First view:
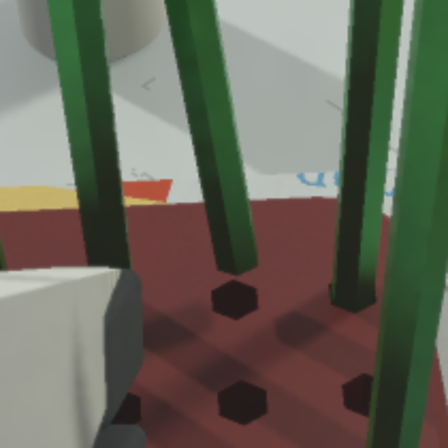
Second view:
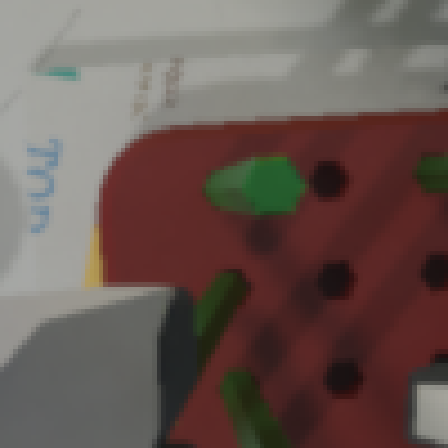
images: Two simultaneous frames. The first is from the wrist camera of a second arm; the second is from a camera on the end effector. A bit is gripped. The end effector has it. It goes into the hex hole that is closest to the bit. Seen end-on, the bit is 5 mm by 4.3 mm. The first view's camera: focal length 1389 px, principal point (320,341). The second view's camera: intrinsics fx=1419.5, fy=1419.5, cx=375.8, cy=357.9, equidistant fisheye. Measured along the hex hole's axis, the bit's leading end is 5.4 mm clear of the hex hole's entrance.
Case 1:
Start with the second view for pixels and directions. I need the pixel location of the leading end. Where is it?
(228,288)
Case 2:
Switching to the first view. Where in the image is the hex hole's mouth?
(234,299)
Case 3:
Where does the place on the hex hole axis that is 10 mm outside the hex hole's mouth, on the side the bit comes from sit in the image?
(233,238)
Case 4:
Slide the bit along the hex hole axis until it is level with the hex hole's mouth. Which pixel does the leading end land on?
(238,295)
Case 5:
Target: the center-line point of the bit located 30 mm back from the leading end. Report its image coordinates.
(192,11)
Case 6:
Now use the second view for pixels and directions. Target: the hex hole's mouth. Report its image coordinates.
(231,289)
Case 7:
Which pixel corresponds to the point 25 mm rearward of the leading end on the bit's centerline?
(200,334)
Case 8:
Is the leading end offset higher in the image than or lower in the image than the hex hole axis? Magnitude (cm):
0.0 cm
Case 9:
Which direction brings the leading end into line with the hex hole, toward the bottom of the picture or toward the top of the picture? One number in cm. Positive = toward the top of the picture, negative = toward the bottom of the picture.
0.0
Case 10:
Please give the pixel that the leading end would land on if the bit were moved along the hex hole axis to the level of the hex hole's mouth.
(226,286)
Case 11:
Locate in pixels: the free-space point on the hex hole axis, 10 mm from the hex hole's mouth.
(236,294)
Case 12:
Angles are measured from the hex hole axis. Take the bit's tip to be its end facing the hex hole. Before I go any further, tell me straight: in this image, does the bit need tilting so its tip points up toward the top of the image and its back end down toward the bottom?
No
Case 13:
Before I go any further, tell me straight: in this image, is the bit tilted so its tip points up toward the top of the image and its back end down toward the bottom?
Yes
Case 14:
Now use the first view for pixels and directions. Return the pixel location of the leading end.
(238,263)
